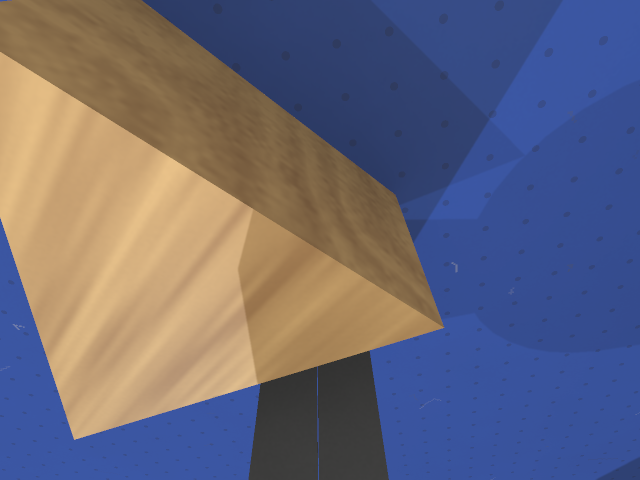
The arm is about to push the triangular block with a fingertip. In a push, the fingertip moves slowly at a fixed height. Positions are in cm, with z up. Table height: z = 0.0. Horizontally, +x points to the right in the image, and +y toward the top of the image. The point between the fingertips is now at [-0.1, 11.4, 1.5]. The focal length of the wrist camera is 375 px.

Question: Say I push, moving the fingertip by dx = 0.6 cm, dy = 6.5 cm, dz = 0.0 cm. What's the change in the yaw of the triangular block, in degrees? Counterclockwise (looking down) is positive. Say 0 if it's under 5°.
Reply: 47

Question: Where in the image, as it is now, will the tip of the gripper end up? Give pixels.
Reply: [347, 115]

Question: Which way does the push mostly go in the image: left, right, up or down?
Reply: up

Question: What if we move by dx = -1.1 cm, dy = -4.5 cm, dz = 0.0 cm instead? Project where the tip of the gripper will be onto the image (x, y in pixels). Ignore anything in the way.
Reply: [286, 437]

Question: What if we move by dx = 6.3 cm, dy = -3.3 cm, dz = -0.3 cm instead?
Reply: [506, 405]
